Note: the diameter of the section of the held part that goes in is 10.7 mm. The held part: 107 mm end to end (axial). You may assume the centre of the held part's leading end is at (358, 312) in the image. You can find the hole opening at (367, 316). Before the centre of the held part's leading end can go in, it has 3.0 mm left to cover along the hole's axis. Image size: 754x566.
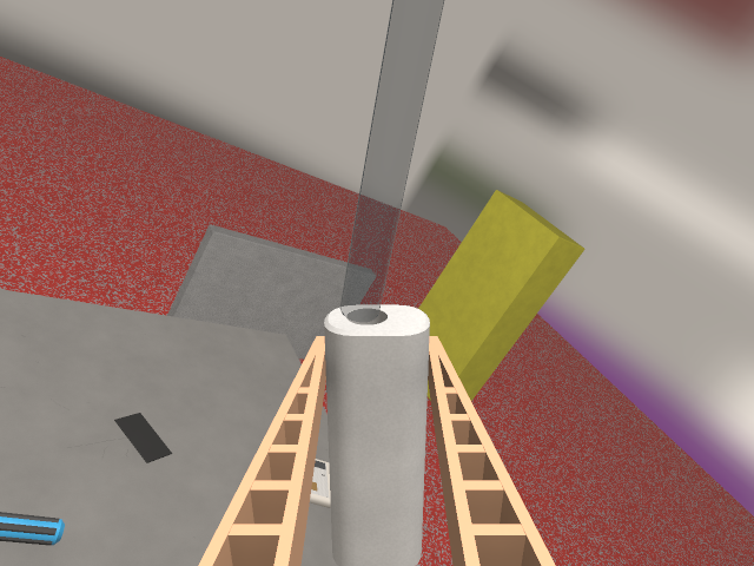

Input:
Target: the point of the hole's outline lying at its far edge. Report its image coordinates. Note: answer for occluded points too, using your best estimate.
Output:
(367, 308)

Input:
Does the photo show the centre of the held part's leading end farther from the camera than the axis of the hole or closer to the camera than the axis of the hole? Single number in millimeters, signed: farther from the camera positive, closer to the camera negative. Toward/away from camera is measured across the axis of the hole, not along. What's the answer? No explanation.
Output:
-4

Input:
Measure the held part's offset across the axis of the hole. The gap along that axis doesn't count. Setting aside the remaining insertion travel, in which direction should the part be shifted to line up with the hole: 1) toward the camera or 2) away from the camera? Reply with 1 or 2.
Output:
2

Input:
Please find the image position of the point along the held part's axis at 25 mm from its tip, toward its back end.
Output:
(375, 227)

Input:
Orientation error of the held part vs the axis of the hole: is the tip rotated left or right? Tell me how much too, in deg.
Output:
10° left

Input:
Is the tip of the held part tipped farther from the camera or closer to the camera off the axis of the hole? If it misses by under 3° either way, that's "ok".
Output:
Farther

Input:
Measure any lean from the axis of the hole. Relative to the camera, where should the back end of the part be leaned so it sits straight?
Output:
Away from the camera

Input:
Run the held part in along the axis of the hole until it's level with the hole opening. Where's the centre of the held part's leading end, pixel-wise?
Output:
(359, 323)

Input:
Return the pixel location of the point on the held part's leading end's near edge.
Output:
(358, 322)
